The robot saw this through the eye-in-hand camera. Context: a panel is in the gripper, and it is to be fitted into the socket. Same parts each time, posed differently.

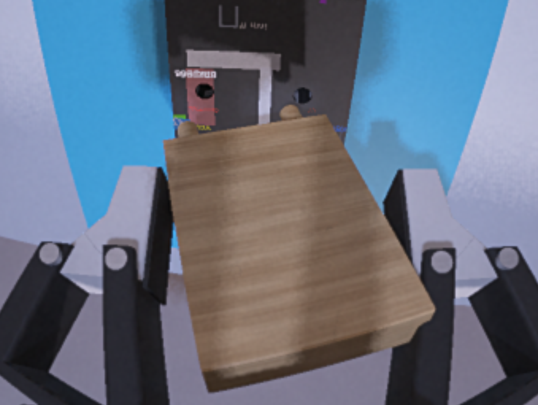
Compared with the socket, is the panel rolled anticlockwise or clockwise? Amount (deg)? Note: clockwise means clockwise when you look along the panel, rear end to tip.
Anticlockwise, 3°
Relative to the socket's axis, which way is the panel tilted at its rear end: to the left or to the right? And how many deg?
Right, 16°
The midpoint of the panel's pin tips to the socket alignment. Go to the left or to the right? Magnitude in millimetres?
Right, 3.4 mm
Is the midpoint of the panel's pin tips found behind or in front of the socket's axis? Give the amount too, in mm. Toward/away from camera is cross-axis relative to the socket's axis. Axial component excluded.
Behind, 2.2 mm
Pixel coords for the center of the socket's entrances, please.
x=253, y=93

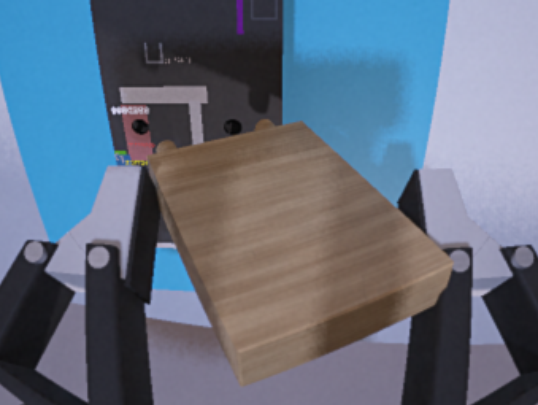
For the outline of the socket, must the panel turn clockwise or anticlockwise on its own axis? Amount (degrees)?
0°
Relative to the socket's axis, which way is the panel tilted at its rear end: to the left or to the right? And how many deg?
Right, 24°
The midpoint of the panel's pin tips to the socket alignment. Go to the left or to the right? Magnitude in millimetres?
Left, 9.3 mm
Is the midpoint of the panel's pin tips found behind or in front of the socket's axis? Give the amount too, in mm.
In front, 6.0 mm
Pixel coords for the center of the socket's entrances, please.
x=185, y=127

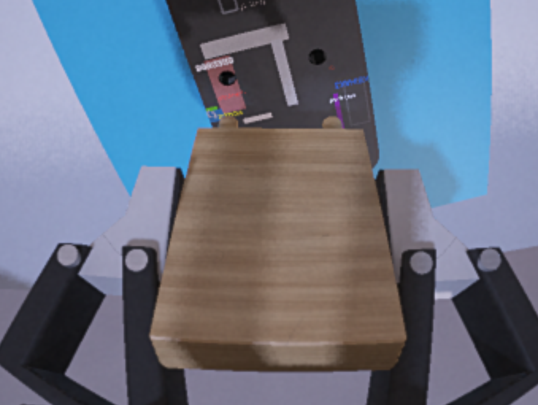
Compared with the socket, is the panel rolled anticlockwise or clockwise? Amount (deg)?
Clockwise, 14°
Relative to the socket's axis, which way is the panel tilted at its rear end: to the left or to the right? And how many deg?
Left, 3°
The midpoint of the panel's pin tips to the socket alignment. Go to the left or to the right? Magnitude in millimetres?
Left, 1.0 mm
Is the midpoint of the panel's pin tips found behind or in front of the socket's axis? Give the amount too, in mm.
Behind, 6.7 mm
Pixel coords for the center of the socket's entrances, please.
x=272, y=67

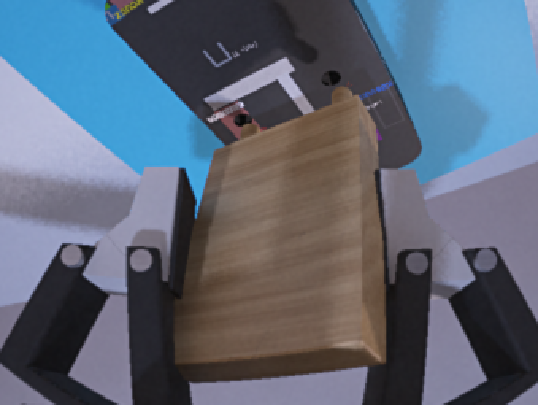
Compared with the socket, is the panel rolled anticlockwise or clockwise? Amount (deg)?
Anticlockwise, 2°
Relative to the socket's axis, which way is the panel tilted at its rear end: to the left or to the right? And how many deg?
Left, 11°
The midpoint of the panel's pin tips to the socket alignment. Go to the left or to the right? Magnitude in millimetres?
Left, 1.9 mm
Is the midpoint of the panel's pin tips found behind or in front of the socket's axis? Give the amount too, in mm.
In front, 0.8 mm
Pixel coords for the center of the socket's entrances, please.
x=285, y=100

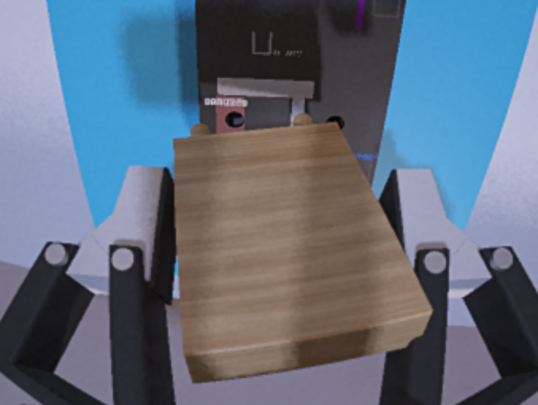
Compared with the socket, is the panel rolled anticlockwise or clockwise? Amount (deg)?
Anticlockwise, 2°
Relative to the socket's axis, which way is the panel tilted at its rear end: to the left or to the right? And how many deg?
Right, 11°
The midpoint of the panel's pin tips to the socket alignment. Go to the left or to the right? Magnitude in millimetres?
Right, 9.7 mm
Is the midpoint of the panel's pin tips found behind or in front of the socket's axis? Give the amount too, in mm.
In front, 0.8 mm
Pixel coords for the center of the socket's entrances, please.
x=285, y=121

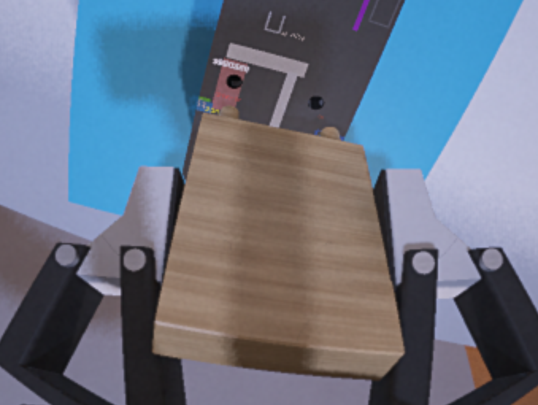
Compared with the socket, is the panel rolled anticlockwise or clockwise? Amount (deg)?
Anticlockwise, 3°
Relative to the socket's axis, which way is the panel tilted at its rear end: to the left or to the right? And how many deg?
0°
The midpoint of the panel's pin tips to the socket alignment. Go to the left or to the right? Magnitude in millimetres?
Left, 1.6 mm
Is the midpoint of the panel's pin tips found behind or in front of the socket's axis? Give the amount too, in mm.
In front, 6.7 mm
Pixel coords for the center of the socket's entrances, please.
x=275, y=92
